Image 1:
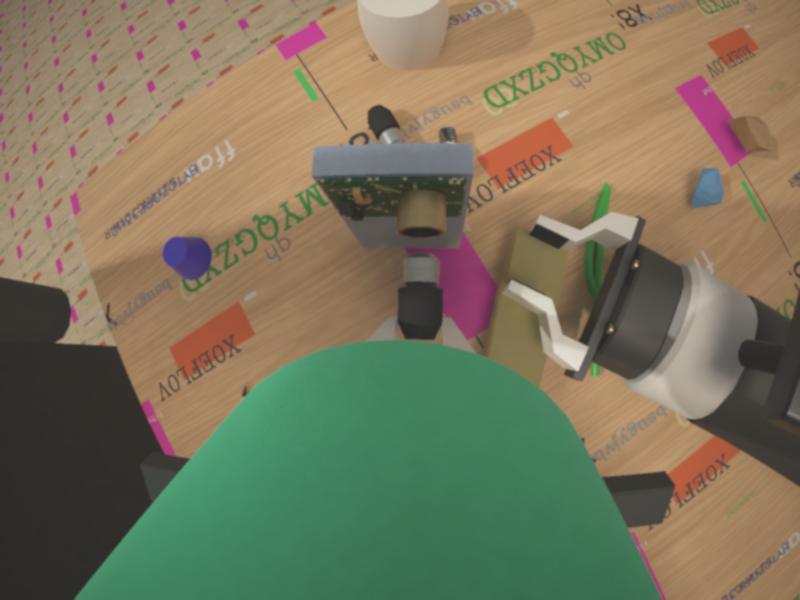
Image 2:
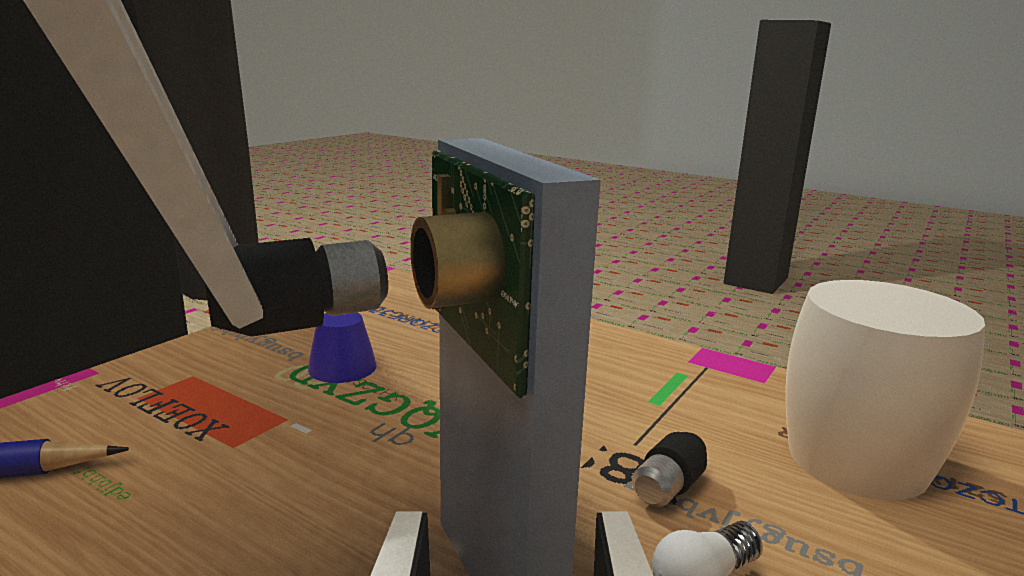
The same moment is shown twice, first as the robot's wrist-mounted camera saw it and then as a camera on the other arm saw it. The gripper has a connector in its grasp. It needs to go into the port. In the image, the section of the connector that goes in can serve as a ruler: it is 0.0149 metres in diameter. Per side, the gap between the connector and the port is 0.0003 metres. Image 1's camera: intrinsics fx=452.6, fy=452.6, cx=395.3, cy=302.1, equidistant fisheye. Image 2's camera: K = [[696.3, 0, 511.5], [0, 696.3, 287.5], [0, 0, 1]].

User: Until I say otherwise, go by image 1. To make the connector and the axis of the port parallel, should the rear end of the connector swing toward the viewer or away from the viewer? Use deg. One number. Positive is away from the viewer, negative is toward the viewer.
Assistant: -1
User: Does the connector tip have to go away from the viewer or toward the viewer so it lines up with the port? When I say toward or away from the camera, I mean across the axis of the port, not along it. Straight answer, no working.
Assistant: Toward
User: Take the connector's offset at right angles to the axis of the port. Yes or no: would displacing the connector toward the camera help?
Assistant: Yes
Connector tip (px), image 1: x=421, y=255
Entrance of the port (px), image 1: x=421, y=232
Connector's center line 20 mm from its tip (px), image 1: x=420, y=303
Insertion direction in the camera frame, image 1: [0.03, -0.99, 0.11]
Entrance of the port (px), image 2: x=423, y=263
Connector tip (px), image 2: x=381, y=273
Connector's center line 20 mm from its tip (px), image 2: x=284, y=285
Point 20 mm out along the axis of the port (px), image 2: x=330, y=272
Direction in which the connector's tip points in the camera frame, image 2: [0.91, -0.13, 0.39]
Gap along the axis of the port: 9.3 mm
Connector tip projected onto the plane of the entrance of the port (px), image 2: x=423, y=269
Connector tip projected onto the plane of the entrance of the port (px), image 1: x=421, y=233
